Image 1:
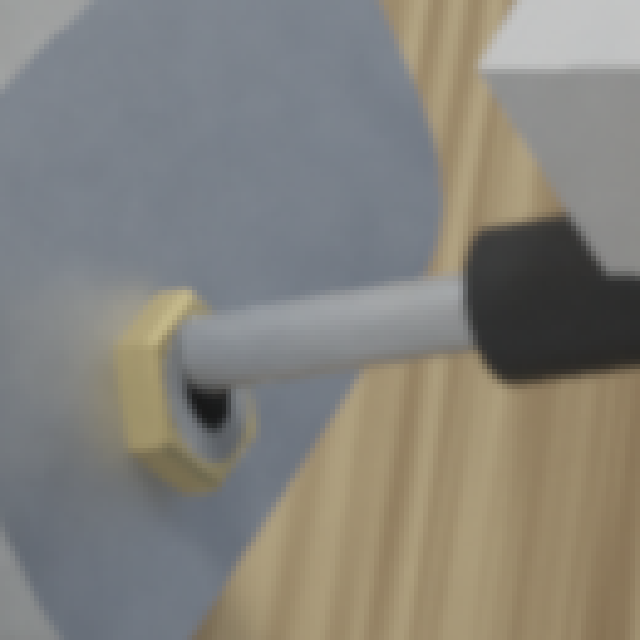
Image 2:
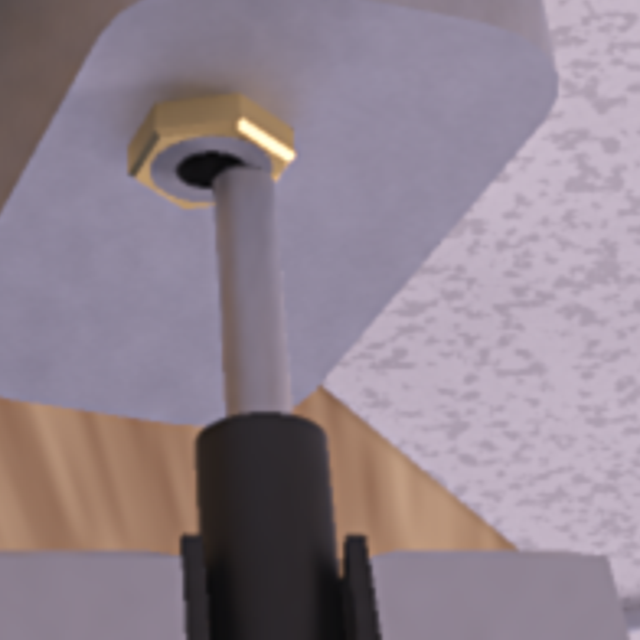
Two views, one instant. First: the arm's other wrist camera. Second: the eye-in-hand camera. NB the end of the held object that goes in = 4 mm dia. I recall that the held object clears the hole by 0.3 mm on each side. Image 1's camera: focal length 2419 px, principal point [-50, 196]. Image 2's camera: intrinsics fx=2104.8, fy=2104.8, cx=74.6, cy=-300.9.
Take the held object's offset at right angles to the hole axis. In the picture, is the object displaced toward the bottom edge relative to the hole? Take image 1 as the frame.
No
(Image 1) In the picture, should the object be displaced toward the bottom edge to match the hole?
Yes
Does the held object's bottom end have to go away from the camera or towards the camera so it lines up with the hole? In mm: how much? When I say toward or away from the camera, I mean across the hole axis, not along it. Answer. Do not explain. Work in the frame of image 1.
Away, 1.1 mm
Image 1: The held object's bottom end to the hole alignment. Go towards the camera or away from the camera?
Away
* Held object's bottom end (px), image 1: [193, 356]
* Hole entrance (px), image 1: [207, 389]
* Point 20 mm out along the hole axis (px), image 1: [553, 336]
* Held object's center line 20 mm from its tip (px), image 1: [539, 300]
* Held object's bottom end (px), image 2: [243, 176]
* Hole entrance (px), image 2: [211, 169]
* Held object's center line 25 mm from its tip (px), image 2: [268, 561]
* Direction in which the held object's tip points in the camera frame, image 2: [0.00, -0.71, 0.71]
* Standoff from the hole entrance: 0.2 mm
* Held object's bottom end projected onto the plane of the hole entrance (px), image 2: [242, 174]
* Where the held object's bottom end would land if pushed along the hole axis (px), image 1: [190, 356]
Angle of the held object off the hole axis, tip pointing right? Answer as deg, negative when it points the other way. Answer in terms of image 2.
0
